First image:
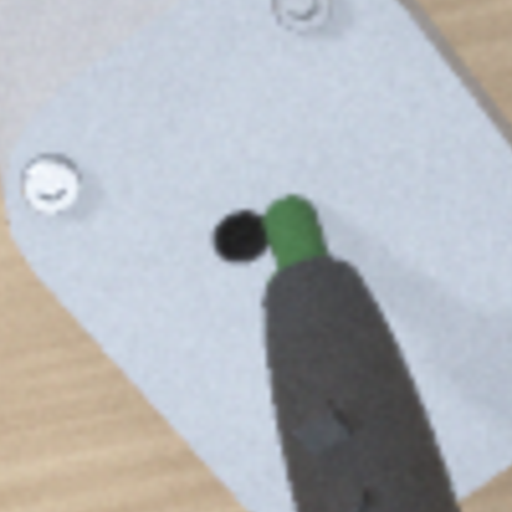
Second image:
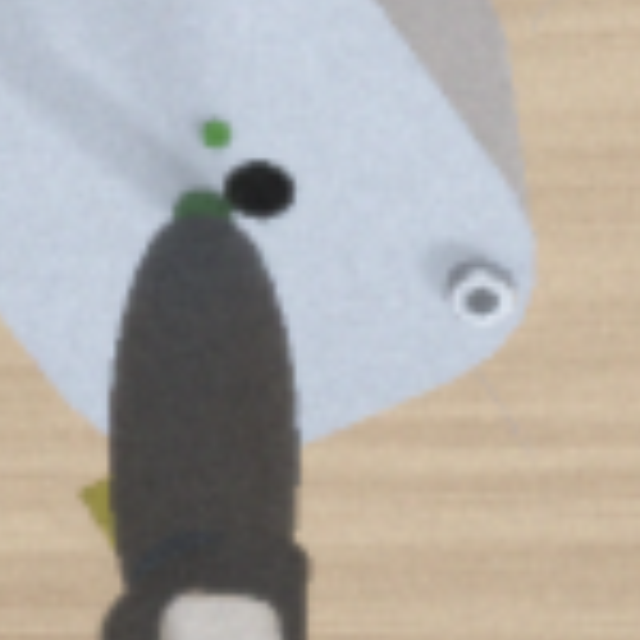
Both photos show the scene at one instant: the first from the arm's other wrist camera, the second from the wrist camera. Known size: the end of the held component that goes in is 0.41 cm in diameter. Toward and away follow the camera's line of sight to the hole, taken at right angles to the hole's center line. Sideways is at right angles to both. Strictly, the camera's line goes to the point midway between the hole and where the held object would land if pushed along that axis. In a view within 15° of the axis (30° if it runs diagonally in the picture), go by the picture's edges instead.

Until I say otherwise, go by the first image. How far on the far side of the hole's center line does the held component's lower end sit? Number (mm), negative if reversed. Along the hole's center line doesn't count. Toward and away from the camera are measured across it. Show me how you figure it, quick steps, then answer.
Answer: The first image: leading end at [289, 214], hole at [242, 237]
The second image: leading end at [203, 216], hole at [259, 189]
Let g be the gap along the axis, d the offset away from the first image's camera, and s the offset to the right in the first image
s ≈ 3.9 mm
In the first image it looks -0.3 mm out along the axis: 0.51 g + 0.86 d - 0.02 s = -0.3
In the second image it looks 1.8 mm out along the axis: 0.6 g - 0.77 d + 0.22 s = 1.8
Solving: g = 0.7 mm, d = -0.7 mm
Answer: -0.7

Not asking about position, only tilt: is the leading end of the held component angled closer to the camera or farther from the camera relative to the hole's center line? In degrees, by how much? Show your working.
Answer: If it were straight, the held component would be seen about 31° from end-on
It's seen about 44° from end-on
Its back end leans 44 - 31 = 13° farther from the camera, so its leading end points closer to the camera
Answer: 13° closer

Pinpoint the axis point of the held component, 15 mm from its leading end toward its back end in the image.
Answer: [332, 358]

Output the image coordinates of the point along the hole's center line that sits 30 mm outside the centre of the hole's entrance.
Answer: [328, 460]

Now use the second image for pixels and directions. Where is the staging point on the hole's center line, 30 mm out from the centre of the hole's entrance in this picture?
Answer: [264, 517]

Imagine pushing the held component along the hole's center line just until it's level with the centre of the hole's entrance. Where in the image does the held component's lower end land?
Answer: [203, 210]

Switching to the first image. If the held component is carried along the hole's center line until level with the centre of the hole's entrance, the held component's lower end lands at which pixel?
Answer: [287, 210]
